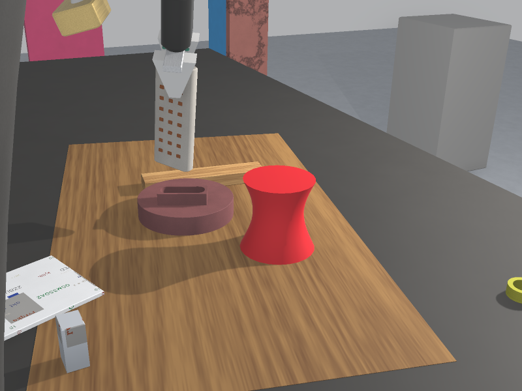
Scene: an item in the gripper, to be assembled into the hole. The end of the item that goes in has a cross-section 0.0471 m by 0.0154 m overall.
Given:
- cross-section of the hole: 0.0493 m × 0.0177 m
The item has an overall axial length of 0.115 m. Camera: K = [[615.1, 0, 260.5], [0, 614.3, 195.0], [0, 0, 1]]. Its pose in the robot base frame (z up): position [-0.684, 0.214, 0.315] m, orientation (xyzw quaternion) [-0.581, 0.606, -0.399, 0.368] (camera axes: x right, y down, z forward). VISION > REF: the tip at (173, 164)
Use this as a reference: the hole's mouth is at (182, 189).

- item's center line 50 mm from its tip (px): (174, 122)
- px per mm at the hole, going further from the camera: 0.4
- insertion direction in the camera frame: [-0.02, 0.91, 0.41]
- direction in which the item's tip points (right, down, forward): [-0.10, 0.87, 0.48]
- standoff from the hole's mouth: 29.5 mm
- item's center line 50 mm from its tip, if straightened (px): (171, 121)
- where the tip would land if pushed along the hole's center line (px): (174, 189)
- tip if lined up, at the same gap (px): (181, 165)

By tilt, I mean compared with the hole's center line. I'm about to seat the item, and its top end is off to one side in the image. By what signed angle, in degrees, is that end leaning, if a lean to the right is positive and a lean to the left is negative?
4°

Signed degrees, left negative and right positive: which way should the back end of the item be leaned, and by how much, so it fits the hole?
-4°

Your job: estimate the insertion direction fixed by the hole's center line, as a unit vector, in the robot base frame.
[0.00, 0.00, -1.00]

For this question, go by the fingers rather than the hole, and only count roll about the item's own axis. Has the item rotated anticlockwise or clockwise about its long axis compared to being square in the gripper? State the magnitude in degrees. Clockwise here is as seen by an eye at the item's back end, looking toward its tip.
clockwise, 31°

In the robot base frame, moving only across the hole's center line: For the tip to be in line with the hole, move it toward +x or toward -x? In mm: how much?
Hard to tell from this view: somewhere between 8.0 mm -x and 4.0 mm +x. I'd look again from closer, or from another side.

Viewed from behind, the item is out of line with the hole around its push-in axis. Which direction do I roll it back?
Counterclockwise

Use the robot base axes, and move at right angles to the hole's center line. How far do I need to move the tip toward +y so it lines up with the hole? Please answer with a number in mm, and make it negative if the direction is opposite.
-9.3

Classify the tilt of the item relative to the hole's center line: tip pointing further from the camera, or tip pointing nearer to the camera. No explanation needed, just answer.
further

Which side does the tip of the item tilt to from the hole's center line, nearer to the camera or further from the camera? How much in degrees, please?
further, 5°

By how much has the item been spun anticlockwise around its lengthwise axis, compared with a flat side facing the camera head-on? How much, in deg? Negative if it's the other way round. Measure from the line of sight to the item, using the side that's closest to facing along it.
-35

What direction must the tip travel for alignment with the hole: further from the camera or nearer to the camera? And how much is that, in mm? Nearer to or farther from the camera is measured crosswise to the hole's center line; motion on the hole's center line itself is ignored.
Hard to tell from this view: somewhere between 5.0 mm nearer and 7.0 mm further. A closer look or another angle would help.
